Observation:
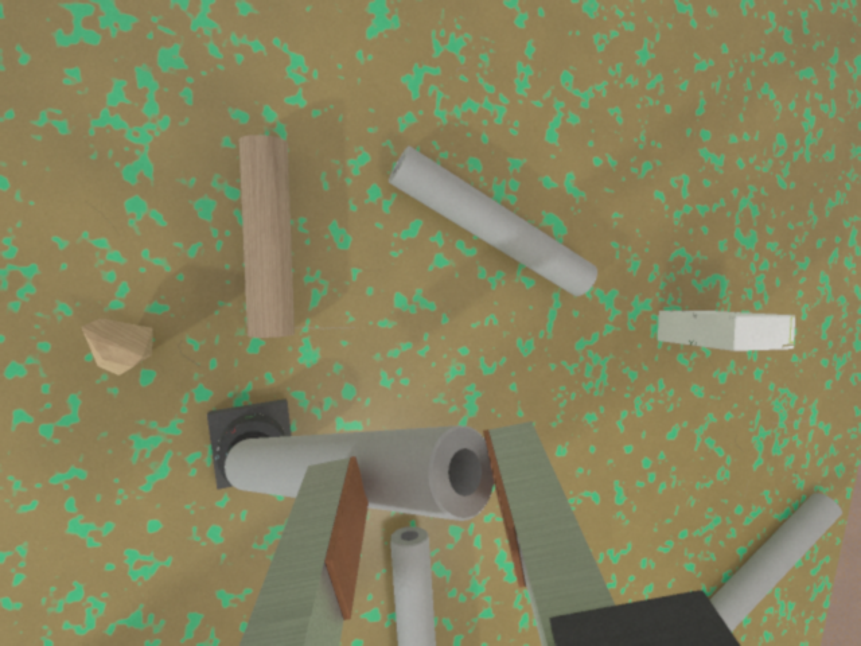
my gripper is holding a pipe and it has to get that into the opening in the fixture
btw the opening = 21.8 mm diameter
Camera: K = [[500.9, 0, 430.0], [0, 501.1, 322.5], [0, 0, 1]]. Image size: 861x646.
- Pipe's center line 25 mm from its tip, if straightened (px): (250, 487)
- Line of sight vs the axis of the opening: 18°
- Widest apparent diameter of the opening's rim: 51 px
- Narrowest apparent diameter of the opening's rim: 45 px
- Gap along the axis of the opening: 22 mm
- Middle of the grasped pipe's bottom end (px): (250, 464)
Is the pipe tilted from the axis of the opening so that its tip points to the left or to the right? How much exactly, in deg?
21° left
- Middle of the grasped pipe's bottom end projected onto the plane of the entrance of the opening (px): (250, 448)
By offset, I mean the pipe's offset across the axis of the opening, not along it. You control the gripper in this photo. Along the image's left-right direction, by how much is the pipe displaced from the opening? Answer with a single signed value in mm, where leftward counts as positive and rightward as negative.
+1 mm
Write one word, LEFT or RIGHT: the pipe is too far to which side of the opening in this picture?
LEFT
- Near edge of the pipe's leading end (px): (248, 439)
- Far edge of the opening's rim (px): (252, 477)
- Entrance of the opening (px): (252, 454)
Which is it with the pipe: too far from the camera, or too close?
Too close to the camera, 3 mm.
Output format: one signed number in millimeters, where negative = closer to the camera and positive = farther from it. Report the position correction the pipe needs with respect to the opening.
3
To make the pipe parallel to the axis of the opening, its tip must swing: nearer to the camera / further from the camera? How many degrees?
16° nearer
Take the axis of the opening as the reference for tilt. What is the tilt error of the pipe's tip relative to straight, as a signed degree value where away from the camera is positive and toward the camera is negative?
+16°
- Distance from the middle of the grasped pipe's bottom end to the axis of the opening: 3 mm
